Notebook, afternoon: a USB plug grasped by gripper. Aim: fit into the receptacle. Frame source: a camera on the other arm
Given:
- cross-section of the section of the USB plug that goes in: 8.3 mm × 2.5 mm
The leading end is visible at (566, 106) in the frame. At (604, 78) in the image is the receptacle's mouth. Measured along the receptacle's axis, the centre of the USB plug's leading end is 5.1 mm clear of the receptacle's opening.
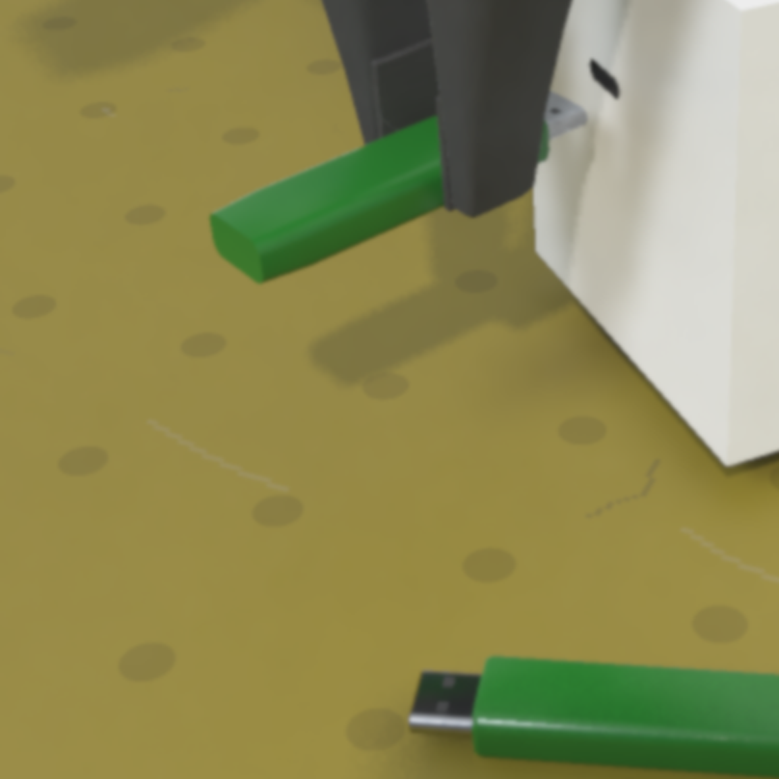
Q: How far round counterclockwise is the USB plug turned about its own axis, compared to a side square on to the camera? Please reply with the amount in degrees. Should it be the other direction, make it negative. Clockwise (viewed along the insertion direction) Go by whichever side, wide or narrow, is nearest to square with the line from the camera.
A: -34
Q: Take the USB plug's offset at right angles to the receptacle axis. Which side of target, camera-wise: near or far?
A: Far.
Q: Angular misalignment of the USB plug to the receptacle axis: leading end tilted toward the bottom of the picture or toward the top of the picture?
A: Up
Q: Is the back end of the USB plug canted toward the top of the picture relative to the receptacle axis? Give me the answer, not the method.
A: No
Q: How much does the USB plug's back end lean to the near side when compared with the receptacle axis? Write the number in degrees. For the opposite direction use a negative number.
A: 14
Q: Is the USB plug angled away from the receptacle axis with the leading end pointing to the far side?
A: Yes
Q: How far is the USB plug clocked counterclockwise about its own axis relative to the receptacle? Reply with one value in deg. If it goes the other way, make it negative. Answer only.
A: -2
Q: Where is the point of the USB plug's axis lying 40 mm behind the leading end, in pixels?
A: (290, 224)
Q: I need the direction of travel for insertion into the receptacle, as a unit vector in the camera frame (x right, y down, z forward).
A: [0.91, -0.27, 0.32]
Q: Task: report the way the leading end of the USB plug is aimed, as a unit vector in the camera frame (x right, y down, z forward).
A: [0.75, -0.42, 0.50]
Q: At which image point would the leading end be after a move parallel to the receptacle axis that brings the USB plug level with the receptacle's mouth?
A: (604, 97)
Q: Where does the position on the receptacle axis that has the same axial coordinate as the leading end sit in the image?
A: (565, 87)
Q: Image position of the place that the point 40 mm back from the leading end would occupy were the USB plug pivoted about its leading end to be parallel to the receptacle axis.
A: (247, 179)
